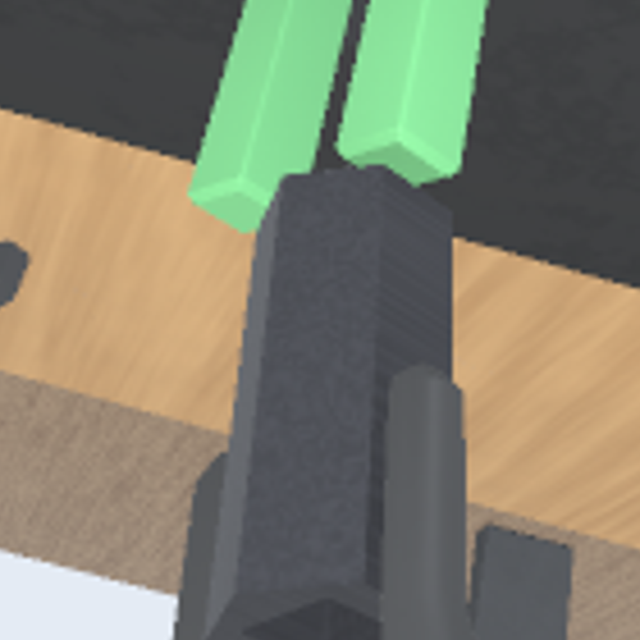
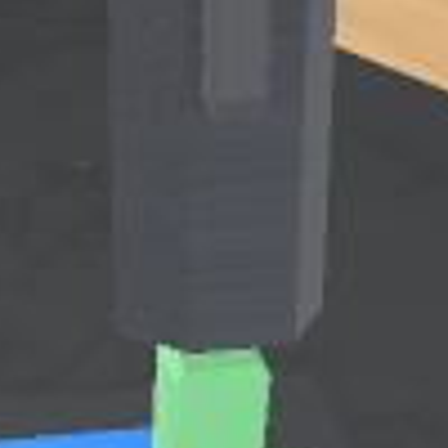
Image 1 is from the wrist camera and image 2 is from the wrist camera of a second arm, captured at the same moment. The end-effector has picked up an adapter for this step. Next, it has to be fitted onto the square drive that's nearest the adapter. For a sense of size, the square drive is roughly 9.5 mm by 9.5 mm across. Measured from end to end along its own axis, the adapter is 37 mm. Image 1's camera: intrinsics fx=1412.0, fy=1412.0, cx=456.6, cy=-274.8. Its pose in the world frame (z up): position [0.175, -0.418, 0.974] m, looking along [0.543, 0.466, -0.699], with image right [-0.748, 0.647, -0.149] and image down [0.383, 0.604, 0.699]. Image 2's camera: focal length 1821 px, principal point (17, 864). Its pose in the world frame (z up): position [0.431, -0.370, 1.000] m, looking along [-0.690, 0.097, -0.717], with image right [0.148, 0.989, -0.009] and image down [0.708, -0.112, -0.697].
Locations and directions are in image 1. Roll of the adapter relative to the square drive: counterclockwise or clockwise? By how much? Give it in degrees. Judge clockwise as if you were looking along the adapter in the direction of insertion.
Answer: 0 degrees
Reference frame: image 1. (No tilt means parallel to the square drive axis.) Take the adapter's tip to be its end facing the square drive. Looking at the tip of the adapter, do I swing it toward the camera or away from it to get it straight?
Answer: Toward
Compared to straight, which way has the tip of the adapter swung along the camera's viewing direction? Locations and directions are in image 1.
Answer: Away from the camera
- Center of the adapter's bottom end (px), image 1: (353, 219)
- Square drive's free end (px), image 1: (395, 167)
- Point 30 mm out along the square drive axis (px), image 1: (333, 484)
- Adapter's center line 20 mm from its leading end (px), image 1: (340, 417)
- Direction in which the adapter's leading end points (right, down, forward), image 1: [0.00, -0.60, 0.80]
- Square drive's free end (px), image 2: (214, 348)
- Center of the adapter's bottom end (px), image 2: (218, 321)
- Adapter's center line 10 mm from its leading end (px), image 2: (220, 212)
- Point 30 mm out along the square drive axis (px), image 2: (237, 37)
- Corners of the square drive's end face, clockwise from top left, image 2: (166, 331), (244, 325), (263, 366), (183, 373)
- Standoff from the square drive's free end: 5 mm
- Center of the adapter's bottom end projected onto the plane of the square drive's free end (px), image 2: (214, 370)
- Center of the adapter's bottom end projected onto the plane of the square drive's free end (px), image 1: (363, 171)
